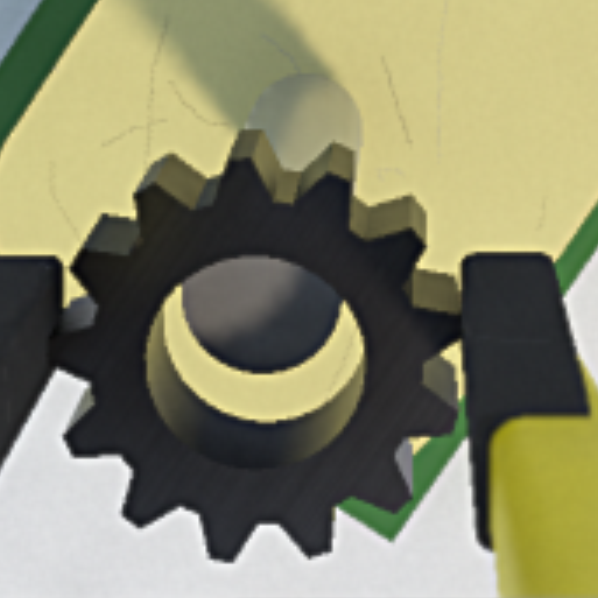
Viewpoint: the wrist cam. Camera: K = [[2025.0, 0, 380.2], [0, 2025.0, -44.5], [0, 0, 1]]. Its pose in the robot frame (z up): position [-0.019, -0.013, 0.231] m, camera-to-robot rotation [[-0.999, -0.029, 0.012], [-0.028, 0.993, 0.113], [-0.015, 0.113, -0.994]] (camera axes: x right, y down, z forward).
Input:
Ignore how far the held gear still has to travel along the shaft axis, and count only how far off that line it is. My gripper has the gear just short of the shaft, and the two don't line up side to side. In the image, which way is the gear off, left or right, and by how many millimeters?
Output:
Right, 1 mm
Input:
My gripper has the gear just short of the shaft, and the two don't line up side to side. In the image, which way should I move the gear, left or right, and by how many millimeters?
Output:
Left, 1 mm
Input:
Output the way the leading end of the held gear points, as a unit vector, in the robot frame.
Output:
[0.00, 0.00, -1.00]
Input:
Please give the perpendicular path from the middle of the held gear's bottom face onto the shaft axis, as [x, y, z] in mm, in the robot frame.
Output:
[0.4, -1.6, 0.0]
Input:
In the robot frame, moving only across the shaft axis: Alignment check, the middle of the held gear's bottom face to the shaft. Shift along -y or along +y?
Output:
-y
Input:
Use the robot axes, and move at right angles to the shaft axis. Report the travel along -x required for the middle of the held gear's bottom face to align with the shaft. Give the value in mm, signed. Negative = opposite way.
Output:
0
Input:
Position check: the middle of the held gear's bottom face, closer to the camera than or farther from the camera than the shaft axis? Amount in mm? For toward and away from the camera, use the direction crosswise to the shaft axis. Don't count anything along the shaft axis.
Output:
Farther, 1 mm
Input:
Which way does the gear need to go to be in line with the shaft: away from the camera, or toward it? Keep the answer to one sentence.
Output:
It needs to go toward the camera.
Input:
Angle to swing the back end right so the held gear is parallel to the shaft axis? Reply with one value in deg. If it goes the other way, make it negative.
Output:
0
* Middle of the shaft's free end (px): x=261, y=295
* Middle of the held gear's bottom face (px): x=265, y=321
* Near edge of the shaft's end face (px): x=281, y=219
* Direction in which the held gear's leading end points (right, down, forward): [0.02, -0.11, 0.99]
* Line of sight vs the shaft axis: 17 degrees
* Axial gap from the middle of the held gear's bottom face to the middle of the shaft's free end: 1 mm
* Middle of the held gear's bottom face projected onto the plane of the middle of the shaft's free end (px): x=266, y=317
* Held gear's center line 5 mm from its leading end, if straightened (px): x=260, y=343
